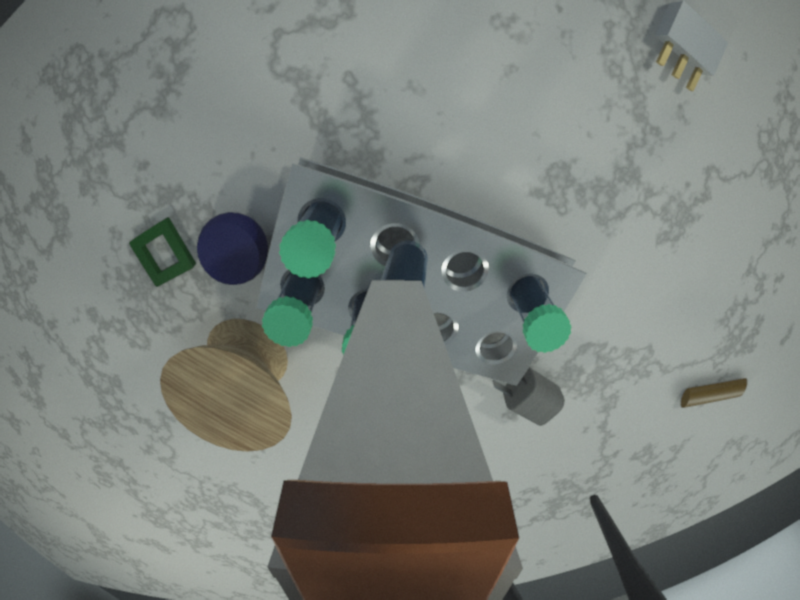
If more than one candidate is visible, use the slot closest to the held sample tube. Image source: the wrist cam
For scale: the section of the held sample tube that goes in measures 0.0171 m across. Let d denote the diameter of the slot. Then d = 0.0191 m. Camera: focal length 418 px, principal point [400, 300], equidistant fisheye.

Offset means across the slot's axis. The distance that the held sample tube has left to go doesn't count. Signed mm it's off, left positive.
-6 mm
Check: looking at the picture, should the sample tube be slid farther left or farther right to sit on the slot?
Farther left
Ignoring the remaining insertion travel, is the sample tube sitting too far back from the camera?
Yes.
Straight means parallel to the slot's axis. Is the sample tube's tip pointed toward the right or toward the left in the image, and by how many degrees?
Toward the right, 6°
